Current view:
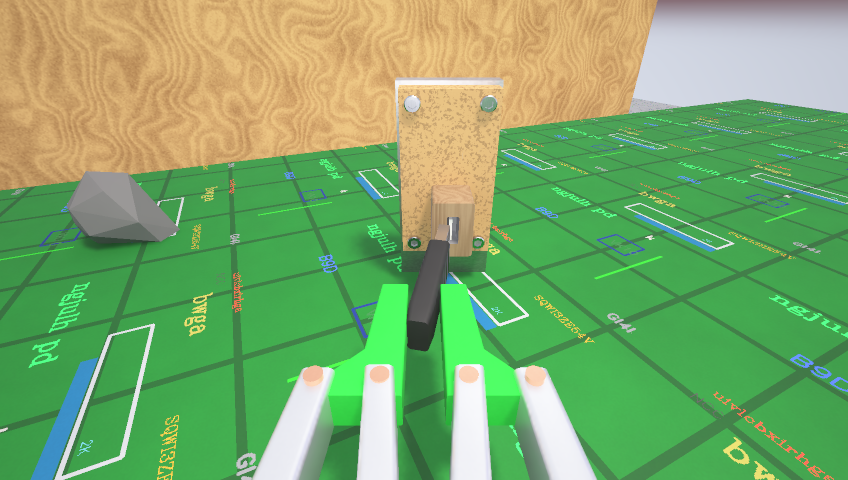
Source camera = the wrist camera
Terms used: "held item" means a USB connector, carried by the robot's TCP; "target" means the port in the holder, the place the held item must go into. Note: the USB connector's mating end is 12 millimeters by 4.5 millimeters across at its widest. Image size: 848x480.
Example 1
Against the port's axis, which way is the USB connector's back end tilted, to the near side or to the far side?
far side
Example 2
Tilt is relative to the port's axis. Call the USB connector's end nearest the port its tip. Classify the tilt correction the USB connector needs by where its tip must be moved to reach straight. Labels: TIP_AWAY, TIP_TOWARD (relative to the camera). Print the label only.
TIP_AWAY
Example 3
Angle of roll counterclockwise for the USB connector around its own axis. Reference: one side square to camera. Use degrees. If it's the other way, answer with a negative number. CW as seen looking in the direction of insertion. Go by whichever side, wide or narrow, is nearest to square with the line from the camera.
11
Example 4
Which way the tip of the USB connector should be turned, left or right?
It should be turned to the left.
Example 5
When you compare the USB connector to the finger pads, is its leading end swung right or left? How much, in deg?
right, 11 degrees
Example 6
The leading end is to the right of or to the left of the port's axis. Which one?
left
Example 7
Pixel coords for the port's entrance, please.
(452,230)
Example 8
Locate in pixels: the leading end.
(444,236)
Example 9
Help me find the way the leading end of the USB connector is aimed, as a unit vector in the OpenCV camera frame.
[0.20, -0.57, 0.80]
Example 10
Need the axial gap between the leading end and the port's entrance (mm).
4 mm
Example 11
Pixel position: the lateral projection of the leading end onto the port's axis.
(453,235)
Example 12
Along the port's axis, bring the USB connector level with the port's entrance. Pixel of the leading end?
(443,232)
